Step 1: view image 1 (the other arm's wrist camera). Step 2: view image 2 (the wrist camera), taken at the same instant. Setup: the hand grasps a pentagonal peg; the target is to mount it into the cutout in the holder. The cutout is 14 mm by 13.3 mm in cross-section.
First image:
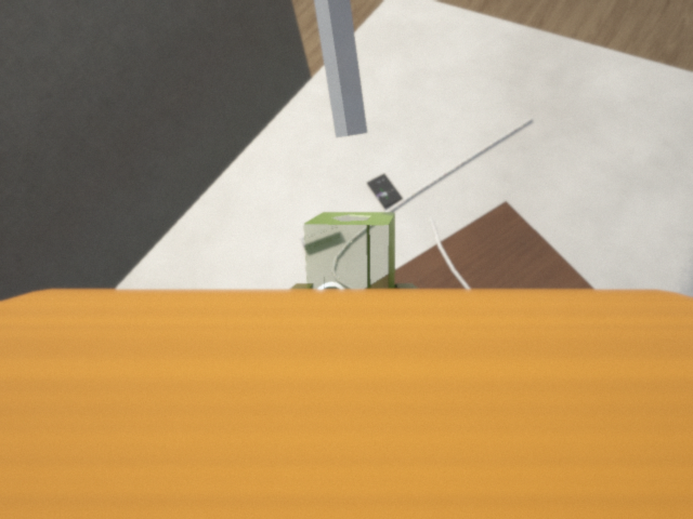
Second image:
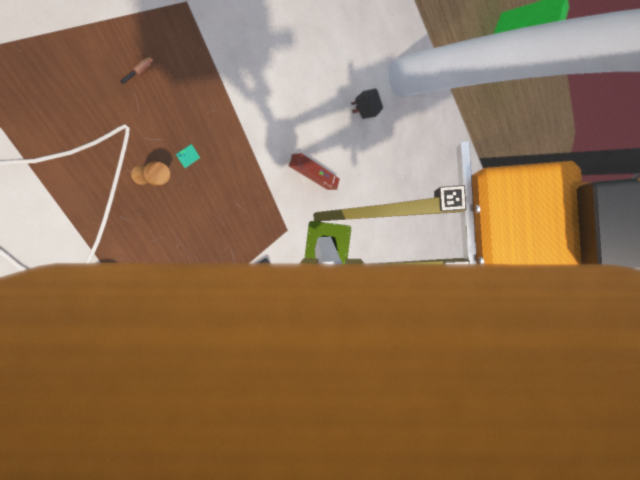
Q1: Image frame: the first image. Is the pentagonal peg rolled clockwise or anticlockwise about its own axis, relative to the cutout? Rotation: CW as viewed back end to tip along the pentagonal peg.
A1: Anticlockwise
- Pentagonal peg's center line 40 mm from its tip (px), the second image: [328, 259]
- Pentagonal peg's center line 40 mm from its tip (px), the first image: [335, 9]

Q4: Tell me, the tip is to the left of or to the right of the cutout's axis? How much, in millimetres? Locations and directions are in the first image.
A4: Right, 1 mm

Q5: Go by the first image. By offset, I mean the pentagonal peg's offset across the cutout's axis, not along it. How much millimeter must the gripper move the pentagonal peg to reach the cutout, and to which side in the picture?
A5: 1 mm to the left

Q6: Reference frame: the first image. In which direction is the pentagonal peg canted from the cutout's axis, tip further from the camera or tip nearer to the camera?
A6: Further

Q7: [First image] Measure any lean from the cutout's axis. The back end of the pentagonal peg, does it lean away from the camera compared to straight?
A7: No
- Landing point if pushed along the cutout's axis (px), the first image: [354, 217]
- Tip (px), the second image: [324, 245]
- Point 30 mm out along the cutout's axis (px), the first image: [350, 133]
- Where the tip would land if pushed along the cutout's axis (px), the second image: [325, 243]

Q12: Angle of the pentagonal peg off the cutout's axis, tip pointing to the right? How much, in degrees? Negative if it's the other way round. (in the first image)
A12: 7

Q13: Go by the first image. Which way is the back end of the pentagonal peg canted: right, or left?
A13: It's canted left.
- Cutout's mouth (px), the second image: [327, 245]

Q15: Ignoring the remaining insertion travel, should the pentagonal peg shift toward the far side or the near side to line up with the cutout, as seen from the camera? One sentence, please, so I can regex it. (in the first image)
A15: It should shift toward the near side.

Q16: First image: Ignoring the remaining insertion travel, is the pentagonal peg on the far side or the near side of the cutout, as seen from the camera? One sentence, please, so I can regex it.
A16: It is on the far side.
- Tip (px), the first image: [353, 135]
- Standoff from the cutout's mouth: 29 mm
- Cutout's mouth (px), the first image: [352, 217]
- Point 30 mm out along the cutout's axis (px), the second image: [327, 247]
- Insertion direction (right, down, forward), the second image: [0.00, -0.02, 1.00]
